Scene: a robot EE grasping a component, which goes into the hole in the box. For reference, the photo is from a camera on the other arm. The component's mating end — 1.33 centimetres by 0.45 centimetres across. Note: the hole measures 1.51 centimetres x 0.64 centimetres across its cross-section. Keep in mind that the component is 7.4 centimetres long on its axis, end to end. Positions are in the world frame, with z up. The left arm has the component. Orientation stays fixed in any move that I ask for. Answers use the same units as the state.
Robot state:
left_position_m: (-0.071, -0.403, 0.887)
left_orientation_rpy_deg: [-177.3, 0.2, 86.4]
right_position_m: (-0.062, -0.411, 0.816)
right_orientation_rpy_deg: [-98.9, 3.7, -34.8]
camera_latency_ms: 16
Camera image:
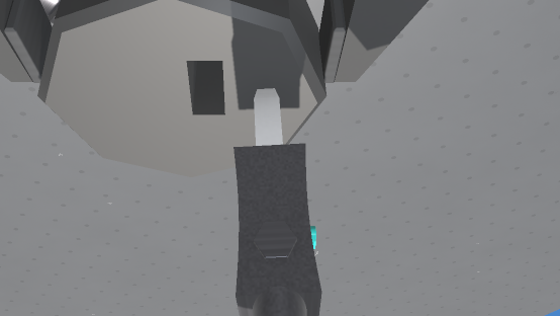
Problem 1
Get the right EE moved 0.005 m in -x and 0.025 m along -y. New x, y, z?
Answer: (-0.067, -0.436, 0.816)
